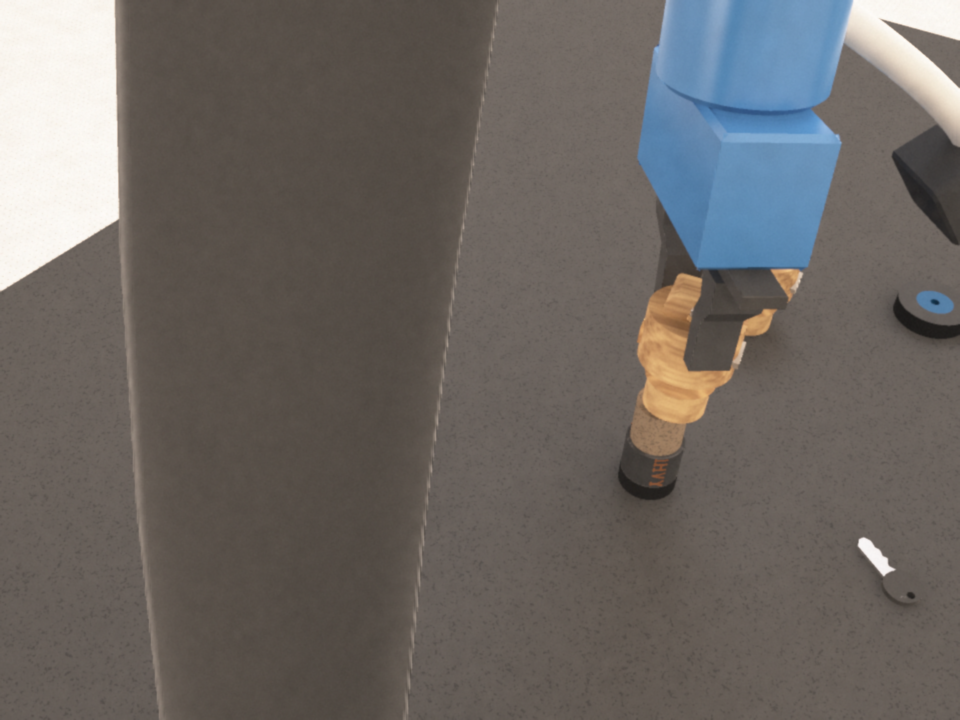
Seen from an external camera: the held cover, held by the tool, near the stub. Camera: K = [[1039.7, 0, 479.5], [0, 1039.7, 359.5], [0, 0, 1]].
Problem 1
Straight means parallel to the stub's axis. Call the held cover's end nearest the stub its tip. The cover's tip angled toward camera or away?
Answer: toward
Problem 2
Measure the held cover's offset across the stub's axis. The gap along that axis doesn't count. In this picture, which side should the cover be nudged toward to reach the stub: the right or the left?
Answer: It should be nudged toward the left.
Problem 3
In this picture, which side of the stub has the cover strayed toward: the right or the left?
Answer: It has strayed toward the right.
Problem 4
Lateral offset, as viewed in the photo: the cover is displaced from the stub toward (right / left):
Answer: Right
